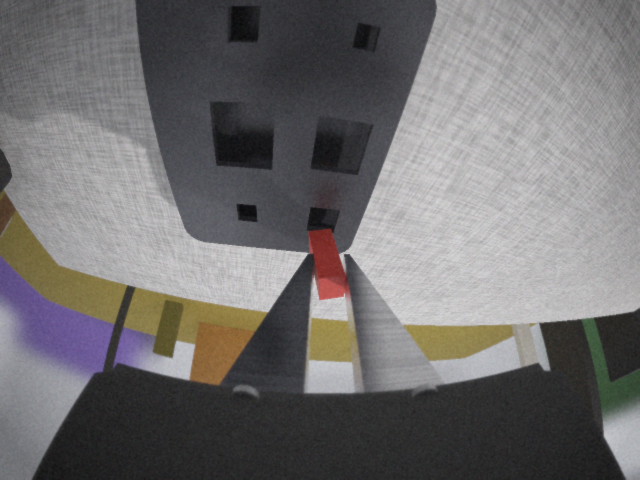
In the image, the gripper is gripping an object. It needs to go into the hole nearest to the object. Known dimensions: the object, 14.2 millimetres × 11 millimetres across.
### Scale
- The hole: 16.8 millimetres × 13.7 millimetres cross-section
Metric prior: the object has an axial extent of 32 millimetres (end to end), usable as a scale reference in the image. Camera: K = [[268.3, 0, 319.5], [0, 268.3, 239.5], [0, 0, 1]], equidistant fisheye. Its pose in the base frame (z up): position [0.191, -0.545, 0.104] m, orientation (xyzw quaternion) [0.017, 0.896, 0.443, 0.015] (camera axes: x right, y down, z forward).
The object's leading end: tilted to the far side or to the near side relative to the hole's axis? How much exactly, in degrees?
far side, 13.5°
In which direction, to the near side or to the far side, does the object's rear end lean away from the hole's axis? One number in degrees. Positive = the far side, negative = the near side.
-13.5
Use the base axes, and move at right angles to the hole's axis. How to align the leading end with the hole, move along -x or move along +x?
-x
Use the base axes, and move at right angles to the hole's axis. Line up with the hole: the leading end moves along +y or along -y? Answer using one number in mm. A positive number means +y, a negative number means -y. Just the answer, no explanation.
-12.3
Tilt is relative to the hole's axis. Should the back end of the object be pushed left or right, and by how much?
Left, 10.0°
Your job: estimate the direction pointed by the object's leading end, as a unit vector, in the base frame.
[0.19, 0.22, -0.96]
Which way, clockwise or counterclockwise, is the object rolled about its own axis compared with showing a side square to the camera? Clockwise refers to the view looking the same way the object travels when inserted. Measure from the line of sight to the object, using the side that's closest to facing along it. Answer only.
clockwise
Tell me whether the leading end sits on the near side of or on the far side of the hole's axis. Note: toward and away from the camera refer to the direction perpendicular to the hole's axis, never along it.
far side
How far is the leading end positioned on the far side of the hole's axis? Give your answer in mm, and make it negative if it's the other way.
12.4
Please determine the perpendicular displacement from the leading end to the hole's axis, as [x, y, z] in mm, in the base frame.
[-1.9, -12.3, 0.0]
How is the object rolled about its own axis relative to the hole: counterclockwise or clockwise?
counterclockwise
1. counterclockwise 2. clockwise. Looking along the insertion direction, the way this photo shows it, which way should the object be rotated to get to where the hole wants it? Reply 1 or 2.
2
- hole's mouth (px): [322, 220]
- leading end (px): [319, 240]
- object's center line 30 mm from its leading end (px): [331, 285]
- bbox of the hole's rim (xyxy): [306, 206, 340, 233]
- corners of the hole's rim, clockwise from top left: [310, 206], [340, 210], [333, 233], [306, 230]
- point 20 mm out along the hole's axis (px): [322, 255]
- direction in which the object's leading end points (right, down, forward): [-0.16, -0.62, 0.76]
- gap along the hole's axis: 2.6 mm
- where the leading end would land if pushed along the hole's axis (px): [319, 236]
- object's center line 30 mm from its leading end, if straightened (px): [318, 295]
